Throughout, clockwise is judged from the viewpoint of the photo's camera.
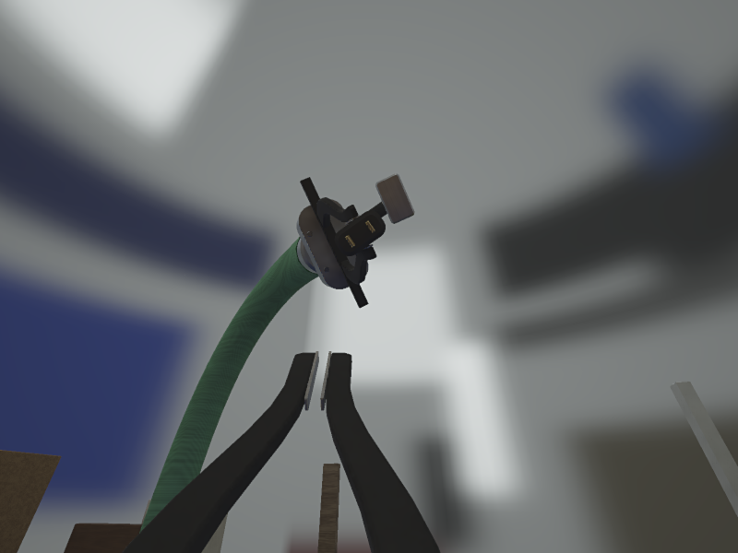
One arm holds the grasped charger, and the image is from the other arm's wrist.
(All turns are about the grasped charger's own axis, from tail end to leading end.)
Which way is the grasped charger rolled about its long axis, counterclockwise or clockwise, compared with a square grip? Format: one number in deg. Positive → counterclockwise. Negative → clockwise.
11
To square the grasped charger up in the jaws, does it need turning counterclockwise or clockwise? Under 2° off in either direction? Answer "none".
Clockwise
